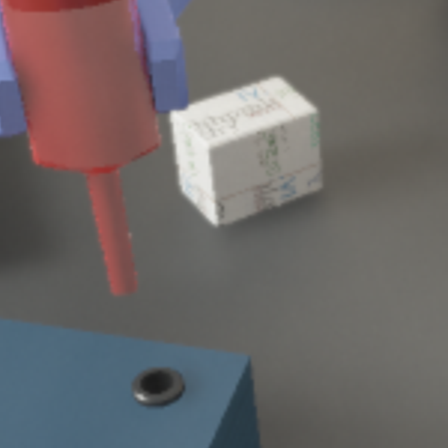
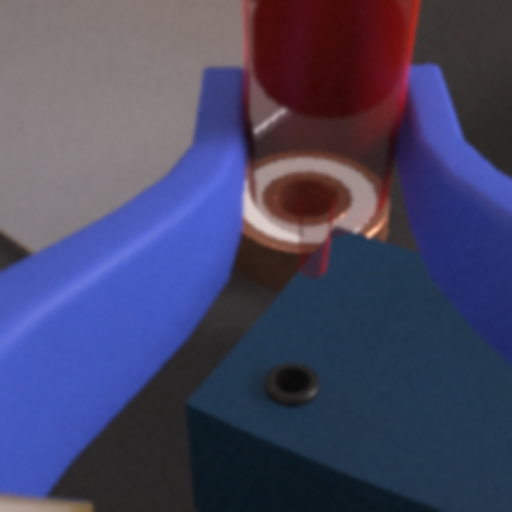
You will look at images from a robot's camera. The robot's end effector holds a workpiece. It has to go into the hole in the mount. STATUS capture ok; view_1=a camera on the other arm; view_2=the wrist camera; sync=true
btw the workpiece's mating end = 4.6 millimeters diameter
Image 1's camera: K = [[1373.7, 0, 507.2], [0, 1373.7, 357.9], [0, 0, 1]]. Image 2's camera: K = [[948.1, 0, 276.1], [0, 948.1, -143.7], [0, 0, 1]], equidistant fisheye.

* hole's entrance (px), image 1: (157, 382)
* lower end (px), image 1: (125, 289)
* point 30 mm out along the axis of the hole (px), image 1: (131, 236)
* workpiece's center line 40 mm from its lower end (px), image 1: (73, 24)
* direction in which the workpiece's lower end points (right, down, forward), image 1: [0.05, 0.89, 0.45]
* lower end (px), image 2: (312, 267)
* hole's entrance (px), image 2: (292, 380)
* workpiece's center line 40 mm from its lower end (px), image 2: (325, 83)
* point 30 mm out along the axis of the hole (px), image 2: (297, 238)
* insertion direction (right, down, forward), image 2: [-0.01, 0.95, 0.31]
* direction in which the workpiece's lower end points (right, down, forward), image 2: [-0.01, 0.82, 0.57]
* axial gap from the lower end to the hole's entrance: 22 mm
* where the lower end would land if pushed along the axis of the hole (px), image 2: (307, 368)
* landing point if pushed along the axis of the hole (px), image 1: (145, 395)
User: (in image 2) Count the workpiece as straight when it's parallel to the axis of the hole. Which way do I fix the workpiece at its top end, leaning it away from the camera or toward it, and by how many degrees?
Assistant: Away from the camera, 17°
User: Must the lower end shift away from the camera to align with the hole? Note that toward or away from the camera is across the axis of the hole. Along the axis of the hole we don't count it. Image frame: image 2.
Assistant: no
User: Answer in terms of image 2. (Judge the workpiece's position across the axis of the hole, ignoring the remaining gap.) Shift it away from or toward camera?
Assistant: Toward
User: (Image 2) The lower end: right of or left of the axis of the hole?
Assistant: right
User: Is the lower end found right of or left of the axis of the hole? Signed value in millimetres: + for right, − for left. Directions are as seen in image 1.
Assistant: -2
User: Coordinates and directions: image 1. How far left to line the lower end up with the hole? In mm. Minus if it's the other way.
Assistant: -2
